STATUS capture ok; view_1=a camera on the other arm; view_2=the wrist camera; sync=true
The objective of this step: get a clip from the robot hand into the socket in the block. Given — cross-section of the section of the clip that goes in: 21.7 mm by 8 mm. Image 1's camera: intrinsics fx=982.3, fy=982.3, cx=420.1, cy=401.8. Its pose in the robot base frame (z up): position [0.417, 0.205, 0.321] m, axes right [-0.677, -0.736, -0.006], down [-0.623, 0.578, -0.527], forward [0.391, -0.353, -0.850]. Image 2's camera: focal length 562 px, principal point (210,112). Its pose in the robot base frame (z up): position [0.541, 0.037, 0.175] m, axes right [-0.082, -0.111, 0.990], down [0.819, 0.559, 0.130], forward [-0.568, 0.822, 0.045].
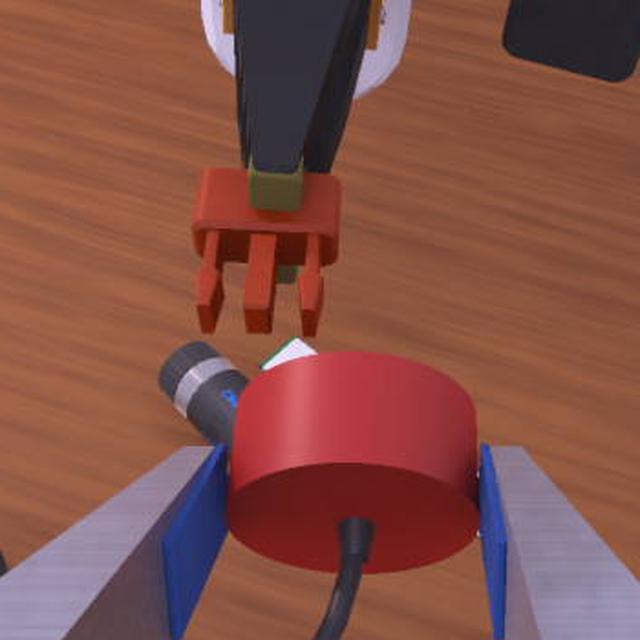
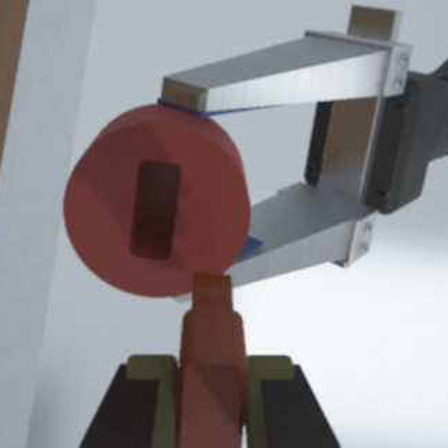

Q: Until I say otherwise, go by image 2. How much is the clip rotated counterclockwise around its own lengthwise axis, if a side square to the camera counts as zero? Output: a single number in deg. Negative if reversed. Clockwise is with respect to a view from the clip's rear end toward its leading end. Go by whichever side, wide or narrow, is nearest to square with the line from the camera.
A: -3

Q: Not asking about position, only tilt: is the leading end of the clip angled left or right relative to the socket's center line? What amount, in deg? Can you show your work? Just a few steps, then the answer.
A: Leading end at (209,315)
30 mm back along its center line: (209,424)
If it were straight, that would be at (209,424)
The difference has a component of 0.0 px left
At about 6.29 px/mm, that's 0.0 / 6.29 = 0.0 mm
Its rear end leans asin(0.0 / 30) = 0° that way
Final answer: 0°

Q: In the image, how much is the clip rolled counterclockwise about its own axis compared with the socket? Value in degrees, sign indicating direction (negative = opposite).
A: 4

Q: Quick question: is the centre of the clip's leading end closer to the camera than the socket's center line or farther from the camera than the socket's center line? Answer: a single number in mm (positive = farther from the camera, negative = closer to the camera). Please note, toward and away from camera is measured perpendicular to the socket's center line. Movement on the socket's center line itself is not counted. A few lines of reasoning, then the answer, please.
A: Image 2: leading end at (209,315), socket at (155,211)
Image 1: leading end at (257,321), socket at (360,422)
Let g be the gap along the axis, d the offset away from image 2's camera, and s the offset to the right in image 2
s ≈ 14.1 mm
In image 2 it looks 18.5 mm out along the axis: 0.4 g + 0.91 d - 0.13 s = 18.5
In image 1 it looks 16.4 mm out along the axis: 0.85 g - 0.02 d + 0.52 s = 16.4
Solving: g = 11.1 mm, d = 17.5 mm
Final answer: 17.5

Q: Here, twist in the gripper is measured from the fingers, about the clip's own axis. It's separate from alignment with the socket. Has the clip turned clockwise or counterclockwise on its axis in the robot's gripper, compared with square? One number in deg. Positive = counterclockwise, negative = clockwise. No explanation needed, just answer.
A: -3
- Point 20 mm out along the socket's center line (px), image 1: (363,330)
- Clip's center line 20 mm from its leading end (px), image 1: (267,233)
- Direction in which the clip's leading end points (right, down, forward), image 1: [0.00, 0.84, -0.54]
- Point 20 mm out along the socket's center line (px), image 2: (144,253)
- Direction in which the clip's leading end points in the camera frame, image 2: [0.00, -0.22, 0.97]
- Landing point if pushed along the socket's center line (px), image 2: (209,287)
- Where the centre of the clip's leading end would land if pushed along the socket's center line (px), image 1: (251,375)
